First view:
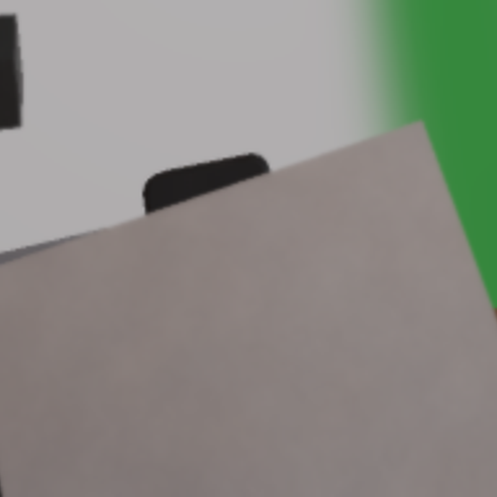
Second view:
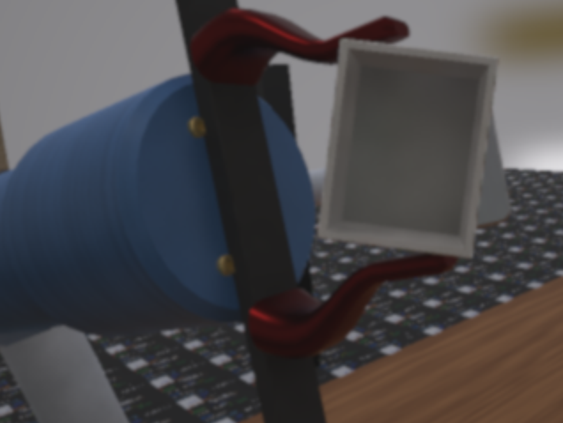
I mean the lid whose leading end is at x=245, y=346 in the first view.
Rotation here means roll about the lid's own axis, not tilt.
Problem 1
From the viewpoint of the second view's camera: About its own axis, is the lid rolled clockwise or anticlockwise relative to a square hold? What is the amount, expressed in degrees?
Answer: 19.5° clockwise
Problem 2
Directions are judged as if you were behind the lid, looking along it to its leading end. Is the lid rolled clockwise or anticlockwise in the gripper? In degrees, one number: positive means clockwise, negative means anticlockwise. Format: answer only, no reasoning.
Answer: -19.5
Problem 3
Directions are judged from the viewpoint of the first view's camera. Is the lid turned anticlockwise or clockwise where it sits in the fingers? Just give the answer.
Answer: anticlockwise
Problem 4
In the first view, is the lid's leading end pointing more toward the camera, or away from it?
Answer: away
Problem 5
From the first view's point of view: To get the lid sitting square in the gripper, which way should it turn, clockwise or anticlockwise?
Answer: clockwise
